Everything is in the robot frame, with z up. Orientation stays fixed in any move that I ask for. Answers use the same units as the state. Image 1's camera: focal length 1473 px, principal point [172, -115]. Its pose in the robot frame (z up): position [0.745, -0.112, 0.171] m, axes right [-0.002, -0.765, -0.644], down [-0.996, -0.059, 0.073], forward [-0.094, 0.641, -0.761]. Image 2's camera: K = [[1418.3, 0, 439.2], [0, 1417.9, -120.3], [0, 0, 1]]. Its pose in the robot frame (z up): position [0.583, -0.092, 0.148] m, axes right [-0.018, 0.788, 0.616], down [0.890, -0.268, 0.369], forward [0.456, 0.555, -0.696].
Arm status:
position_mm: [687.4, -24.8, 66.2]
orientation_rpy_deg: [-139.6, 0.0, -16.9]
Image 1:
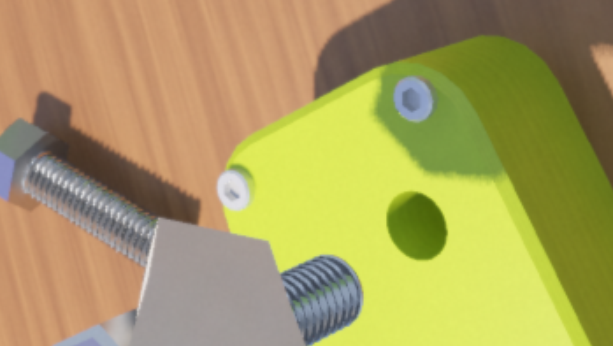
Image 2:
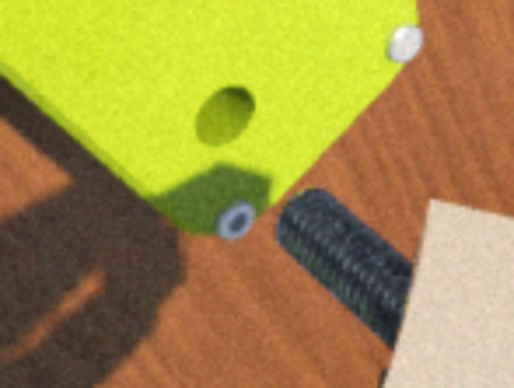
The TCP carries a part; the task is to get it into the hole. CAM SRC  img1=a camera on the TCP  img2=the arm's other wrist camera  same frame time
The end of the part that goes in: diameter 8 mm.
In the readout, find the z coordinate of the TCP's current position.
66.2
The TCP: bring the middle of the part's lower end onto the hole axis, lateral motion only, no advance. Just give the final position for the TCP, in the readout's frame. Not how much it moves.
[688.1, -21.8, 66.2]
